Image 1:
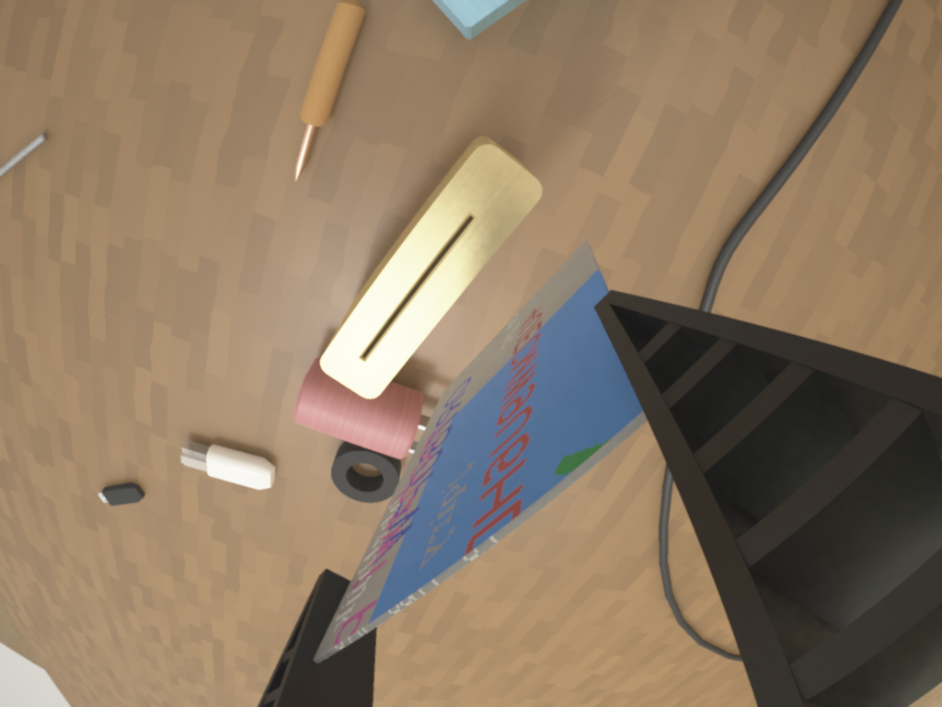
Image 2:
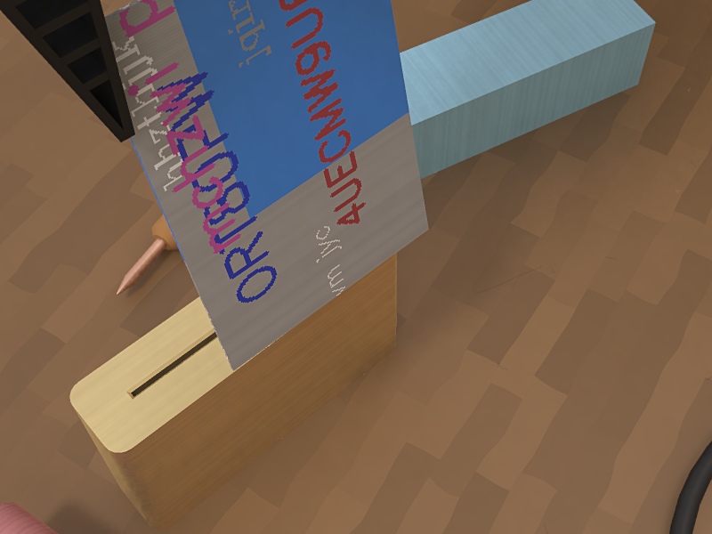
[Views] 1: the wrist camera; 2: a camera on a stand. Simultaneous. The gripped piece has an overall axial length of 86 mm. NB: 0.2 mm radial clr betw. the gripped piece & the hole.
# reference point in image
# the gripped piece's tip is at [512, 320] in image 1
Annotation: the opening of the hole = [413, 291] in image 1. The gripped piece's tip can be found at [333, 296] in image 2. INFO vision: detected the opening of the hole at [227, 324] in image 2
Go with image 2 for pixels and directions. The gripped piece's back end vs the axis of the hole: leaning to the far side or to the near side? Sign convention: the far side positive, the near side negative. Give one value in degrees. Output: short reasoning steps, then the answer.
If it were straight, the gripped piece would be seen about 32° from end-on
It's seen about 41° from end-on
Its back end leans 41 - 32 = 9° to the far side, so its tip points to the near side
Answer: 9
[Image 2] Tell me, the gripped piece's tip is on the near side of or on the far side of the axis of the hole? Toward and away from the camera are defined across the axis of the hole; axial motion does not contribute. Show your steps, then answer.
Image 2: tip at [333, 296], hole at [227, 324]
Image 1: tip at [512, 320], hole at [413, 291]
Let g be the gap along the axis, d the offset away from image 2's camera, and s the offset to the right in image 2
s ≈ 24.5 mm
In image 2 it looks -0.1 mm out along the axis: 0.52 g + 0.85 d - 0.08 s = -0.1
In image 1 it looks -0.1 mm out along the axis: 0.36 g - 0.72 d - 0.6 s = -0.1
Solving: g = 20.2 mm, d = -10.2 mm
Answer: near side
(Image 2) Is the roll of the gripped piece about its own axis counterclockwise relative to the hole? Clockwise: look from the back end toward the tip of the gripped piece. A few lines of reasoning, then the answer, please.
Across its tip, its midline runs from [238, 366] to [422, 232]
Matched to the hole, that would run from [240, 368] to [420, 230]
So it's rolled about 2° clockwise
Answer: no
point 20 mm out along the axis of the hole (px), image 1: [405, 319]
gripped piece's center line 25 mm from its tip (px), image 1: [501, 357]
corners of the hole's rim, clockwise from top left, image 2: [133, 389], [311, 260], [315, 263], [137, 393]
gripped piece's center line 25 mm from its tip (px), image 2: [311, 217]
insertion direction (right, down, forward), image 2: [0.03, 0.56, 0.83]
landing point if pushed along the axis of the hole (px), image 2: [337, 342]
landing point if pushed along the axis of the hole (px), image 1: [506, 292]
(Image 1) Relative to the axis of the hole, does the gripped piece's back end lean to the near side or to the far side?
near side
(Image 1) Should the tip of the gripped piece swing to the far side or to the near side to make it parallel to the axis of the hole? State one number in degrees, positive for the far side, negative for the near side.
-5
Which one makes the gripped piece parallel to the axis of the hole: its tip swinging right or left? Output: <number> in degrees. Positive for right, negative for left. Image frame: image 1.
-10
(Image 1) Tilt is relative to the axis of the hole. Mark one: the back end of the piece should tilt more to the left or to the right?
right
